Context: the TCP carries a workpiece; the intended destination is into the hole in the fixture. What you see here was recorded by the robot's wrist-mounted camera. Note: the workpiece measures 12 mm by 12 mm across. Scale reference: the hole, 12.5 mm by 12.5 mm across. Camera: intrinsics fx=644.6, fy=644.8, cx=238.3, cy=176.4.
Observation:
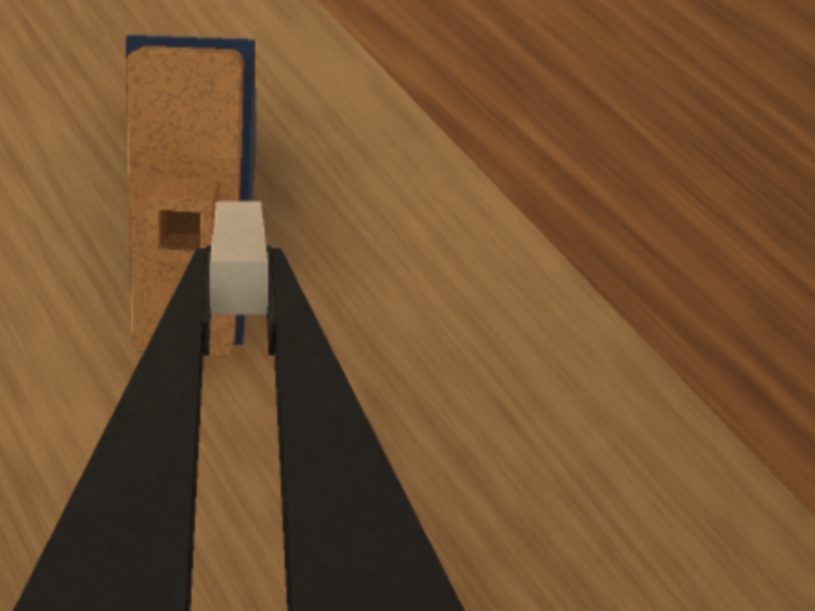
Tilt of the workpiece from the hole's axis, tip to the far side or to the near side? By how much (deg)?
3° to the far side
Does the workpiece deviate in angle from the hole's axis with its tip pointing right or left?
left
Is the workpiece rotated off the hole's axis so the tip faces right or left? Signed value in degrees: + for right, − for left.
-3
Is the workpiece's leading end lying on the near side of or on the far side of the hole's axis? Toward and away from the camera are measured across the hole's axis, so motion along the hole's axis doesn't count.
near side
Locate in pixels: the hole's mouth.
[179, 231]
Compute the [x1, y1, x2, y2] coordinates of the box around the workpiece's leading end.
[216, 201, 261, 243]
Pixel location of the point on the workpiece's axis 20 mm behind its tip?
[238, 249]
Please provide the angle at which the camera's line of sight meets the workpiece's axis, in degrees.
19
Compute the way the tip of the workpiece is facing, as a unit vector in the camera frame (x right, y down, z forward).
[0.00, -0.26, 0.97]
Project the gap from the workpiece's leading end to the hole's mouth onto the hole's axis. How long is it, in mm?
16 mm
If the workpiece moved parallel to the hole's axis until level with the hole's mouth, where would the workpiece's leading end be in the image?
[242, 202]
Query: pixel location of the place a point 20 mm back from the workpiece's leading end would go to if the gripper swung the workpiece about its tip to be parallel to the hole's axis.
[232, 252]
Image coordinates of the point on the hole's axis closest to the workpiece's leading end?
[170, 253]
